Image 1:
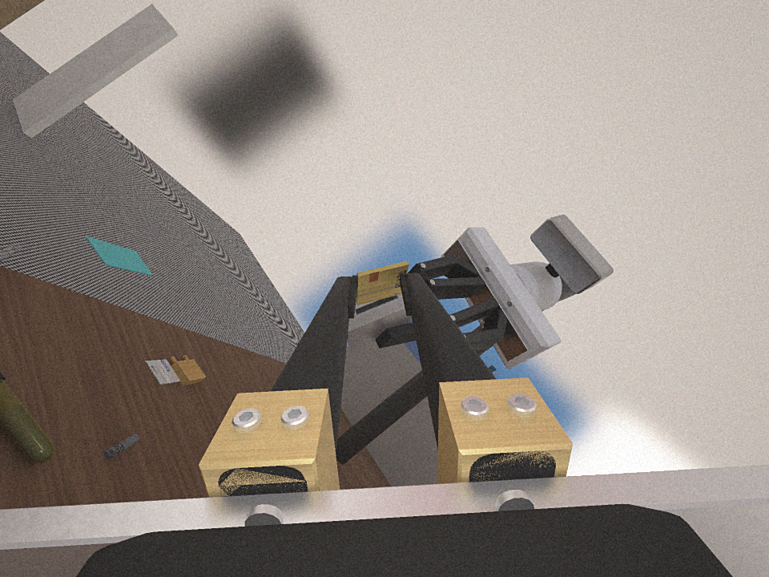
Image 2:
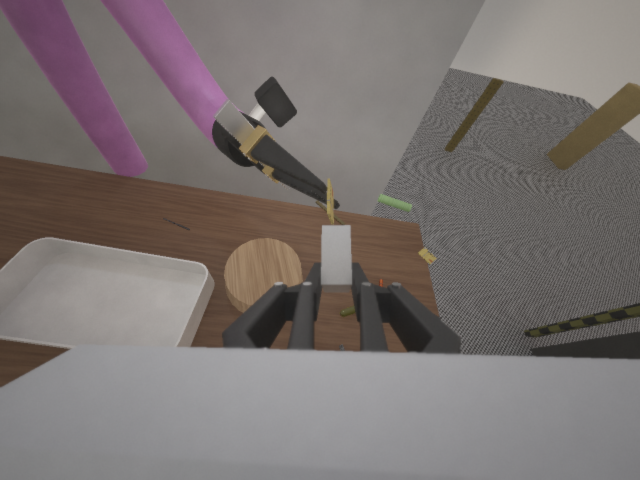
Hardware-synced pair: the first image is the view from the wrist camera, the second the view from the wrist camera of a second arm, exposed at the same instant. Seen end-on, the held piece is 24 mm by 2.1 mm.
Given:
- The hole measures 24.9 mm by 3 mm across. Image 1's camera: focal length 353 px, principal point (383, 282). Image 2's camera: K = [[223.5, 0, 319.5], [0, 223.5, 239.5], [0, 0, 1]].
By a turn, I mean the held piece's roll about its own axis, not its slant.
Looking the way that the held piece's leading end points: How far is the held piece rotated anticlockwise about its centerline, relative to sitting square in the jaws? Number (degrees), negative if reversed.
15
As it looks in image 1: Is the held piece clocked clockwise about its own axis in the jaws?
No
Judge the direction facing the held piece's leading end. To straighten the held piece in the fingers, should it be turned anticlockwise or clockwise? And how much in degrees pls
Anticlockwise, 15 degrees
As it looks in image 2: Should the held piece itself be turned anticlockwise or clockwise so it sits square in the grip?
Anticlockwise
